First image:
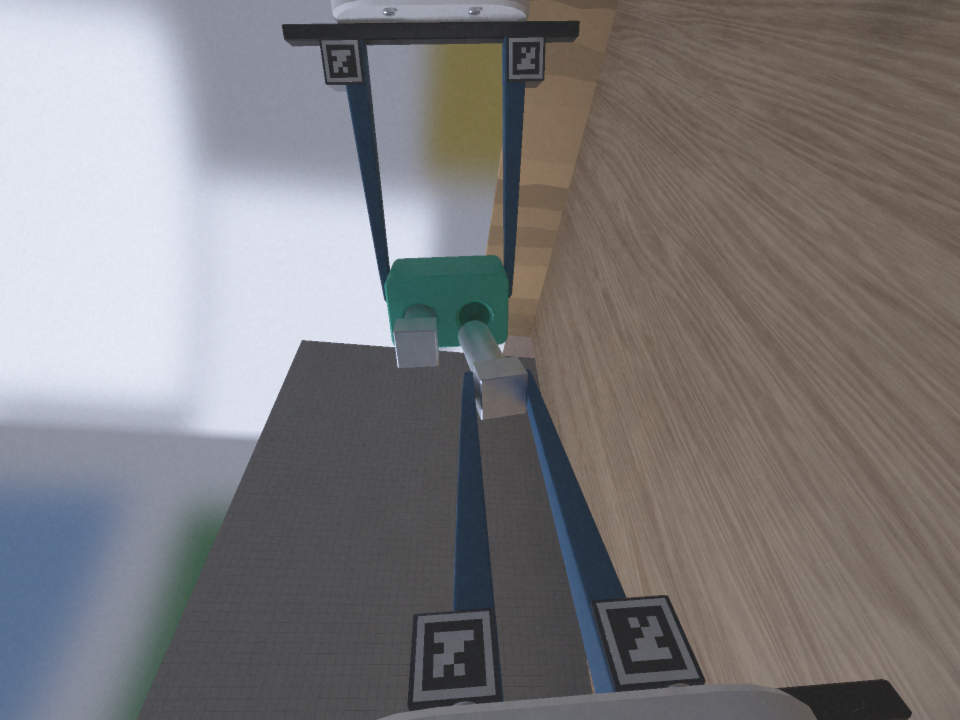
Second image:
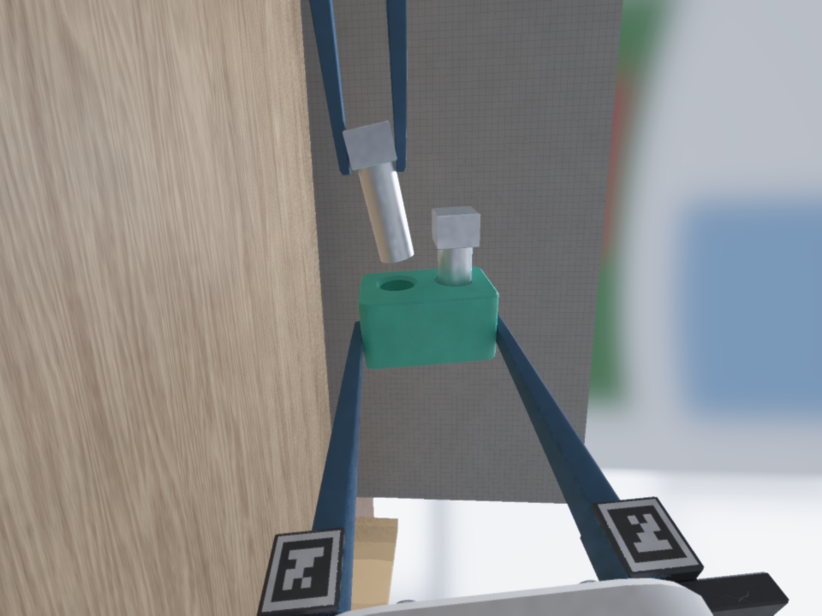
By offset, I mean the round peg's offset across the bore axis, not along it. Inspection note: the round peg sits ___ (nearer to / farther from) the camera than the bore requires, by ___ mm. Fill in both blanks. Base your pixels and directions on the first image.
Farther from, 4.0 mm
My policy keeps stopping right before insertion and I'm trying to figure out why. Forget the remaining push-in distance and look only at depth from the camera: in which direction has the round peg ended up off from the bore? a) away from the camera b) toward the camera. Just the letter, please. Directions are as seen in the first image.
a
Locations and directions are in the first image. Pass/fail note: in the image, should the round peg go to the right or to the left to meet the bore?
To the right
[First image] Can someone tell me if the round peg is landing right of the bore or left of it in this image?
It's landing left of it.
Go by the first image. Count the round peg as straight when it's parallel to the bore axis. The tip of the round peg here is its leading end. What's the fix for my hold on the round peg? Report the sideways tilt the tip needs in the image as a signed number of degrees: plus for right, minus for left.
9°
